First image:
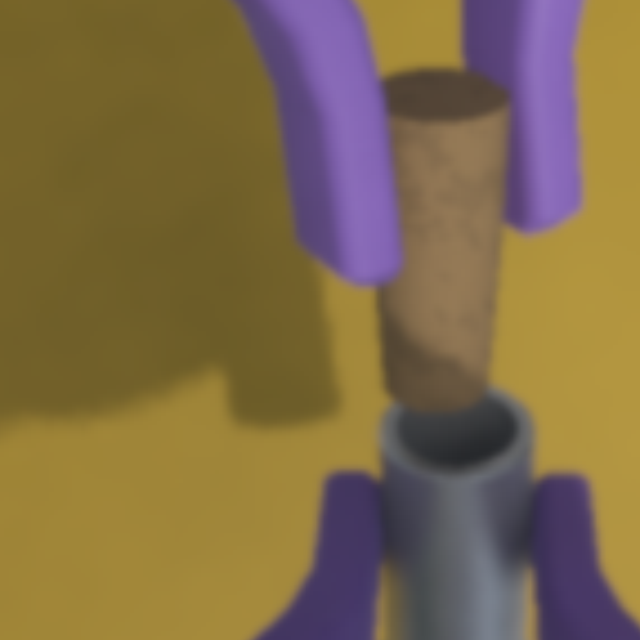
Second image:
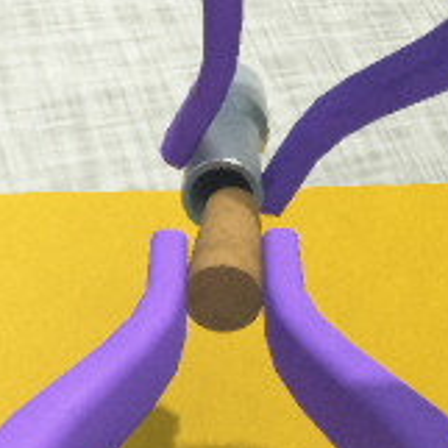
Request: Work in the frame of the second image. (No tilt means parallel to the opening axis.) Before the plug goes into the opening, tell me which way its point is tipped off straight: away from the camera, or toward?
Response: Toward
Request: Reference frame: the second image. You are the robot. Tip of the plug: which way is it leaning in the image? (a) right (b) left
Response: a
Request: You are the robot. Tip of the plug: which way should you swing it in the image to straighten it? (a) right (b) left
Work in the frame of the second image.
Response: b
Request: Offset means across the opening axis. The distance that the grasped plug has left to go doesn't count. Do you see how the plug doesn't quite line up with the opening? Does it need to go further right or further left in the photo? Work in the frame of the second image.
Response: It needs to go further left.
